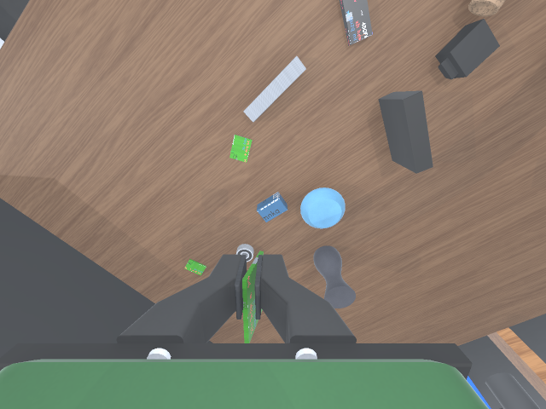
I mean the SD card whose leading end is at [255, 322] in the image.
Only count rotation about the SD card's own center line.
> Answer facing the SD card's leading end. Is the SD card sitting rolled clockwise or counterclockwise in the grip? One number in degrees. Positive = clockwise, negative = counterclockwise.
-13.8
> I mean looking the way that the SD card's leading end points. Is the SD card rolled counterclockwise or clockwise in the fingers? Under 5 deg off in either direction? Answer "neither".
Clockwise
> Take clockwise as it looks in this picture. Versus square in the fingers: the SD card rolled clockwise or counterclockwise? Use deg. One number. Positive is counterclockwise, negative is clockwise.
-13.8
